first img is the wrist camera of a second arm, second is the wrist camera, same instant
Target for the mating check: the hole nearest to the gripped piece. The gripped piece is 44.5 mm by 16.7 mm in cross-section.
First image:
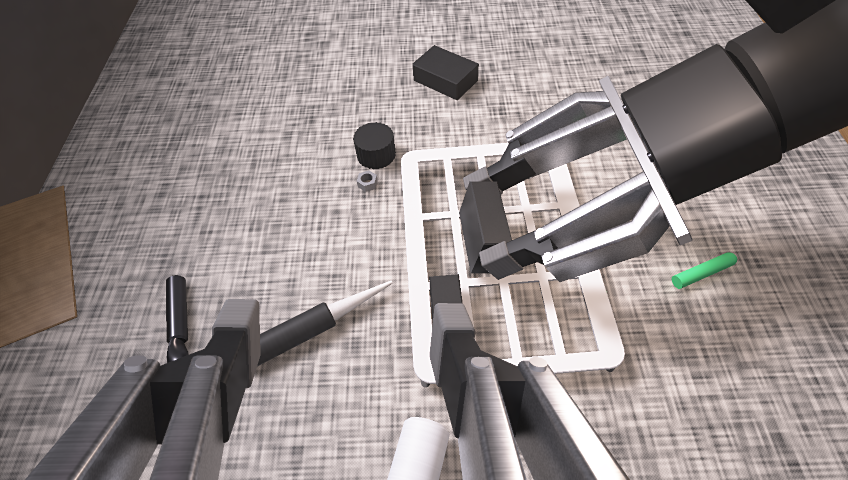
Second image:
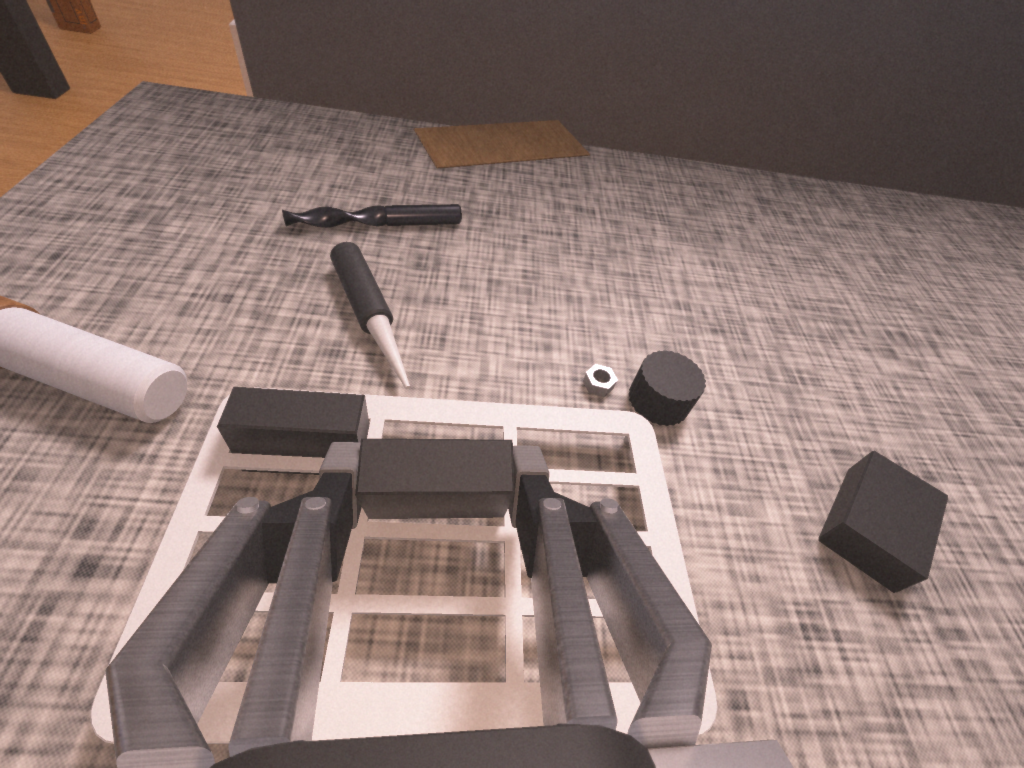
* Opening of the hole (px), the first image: (477, 245)
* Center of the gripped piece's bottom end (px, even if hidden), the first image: (477, 242)
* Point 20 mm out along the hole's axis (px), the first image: (479, 225)
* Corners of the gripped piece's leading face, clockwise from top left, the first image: (459, 214), (483, 214), (496, 272), (471, 273)
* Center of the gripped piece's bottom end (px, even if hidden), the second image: (438, 494)
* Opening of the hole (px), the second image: (438, 499)
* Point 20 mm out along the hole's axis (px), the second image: (440, 471)
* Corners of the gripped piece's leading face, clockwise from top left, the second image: (375, 472), (500, 472), (501, 515), (371, 517)
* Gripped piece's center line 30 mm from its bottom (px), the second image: (437, 466)
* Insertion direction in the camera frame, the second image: [-0.13, 0.62, 0.77]
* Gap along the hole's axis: 4 mm
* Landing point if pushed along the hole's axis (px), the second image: (437, 498)
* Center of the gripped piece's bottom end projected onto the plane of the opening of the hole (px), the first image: (477, 245)
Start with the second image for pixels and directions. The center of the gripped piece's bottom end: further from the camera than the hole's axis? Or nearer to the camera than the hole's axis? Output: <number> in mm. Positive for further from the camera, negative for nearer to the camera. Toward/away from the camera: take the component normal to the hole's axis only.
0
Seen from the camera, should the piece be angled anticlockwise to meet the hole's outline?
No
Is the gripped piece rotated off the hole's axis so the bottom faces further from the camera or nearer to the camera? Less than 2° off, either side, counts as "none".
Further
